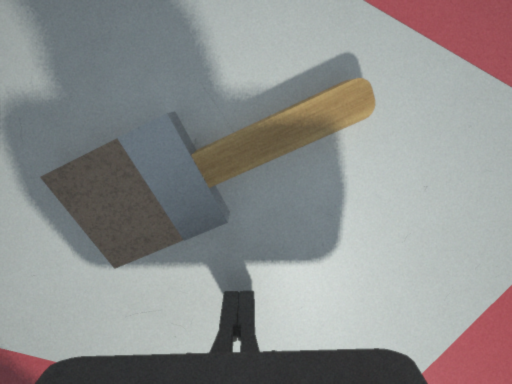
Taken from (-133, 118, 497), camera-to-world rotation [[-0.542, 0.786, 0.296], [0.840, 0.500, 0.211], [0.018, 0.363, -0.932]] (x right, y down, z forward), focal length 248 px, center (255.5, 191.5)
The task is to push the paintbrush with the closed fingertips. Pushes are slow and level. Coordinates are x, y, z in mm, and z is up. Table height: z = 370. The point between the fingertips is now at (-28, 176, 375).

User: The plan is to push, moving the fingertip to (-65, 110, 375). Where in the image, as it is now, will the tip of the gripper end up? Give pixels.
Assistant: (169, 202)

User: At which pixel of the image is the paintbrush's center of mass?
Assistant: (185, 176)

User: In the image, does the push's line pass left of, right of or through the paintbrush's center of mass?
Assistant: Left of it

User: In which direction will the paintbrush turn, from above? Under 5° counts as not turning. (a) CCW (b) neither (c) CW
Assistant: c
